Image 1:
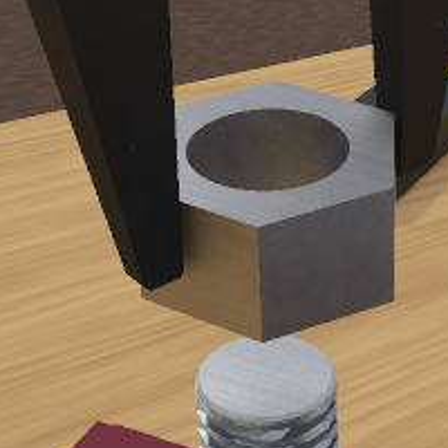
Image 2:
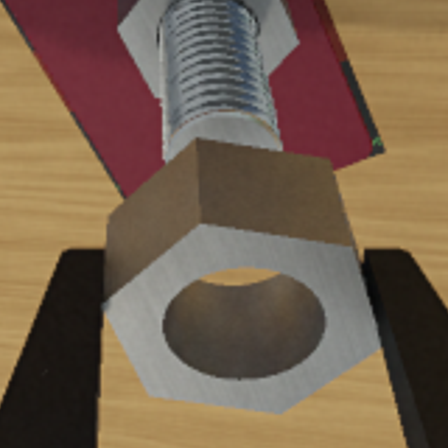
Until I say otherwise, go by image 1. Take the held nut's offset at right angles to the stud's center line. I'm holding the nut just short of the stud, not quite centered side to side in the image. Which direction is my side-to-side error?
Rightward.
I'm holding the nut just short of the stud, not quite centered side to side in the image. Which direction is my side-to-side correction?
Leftward.
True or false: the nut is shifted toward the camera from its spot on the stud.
True
